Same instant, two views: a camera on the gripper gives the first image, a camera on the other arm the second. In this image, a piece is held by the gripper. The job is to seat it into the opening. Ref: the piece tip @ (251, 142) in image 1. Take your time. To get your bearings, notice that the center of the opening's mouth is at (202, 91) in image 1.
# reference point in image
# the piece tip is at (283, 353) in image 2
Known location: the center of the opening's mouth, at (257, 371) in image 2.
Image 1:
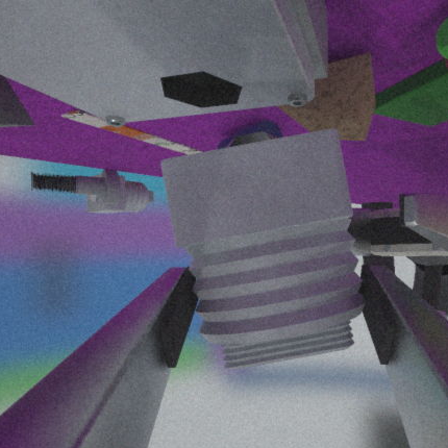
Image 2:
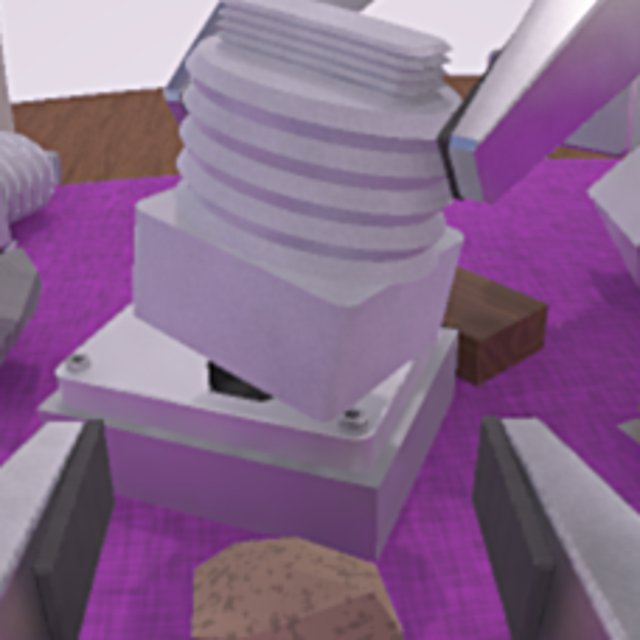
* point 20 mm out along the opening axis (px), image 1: (203, 156)
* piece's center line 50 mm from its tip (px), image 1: (278, 287)
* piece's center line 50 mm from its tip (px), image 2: (315, 131)
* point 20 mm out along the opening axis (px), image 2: (251, 295)
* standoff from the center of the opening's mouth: 14 mm
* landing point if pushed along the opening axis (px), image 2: (286, 406)
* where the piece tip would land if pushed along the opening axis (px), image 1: (251, 101)

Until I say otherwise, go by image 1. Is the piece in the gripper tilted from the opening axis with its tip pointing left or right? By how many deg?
left, 9 degrees

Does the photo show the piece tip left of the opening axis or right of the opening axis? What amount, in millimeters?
right, 16 mm

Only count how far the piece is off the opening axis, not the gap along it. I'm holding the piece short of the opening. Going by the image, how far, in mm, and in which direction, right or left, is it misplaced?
16 mm, right

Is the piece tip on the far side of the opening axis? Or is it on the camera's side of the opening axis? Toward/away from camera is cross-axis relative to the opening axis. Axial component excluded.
far side

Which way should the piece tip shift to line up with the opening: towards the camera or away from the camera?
towards

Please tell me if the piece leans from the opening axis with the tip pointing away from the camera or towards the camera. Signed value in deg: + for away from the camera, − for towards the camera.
4

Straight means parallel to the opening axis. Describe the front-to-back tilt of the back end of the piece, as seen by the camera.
Leaning toward the camera

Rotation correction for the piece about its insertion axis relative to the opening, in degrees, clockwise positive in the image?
-15

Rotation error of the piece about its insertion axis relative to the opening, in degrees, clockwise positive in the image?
+15

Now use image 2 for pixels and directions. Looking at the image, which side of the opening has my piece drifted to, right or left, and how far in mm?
Right, 6 mm

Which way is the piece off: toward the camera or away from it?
Toward the camera, 15 mm.

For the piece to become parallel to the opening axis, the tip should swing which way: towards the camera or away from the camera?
towards

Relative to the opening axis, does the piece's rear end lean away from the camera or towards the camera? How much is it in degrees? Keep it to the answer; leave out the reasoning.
towards, 4 degrees
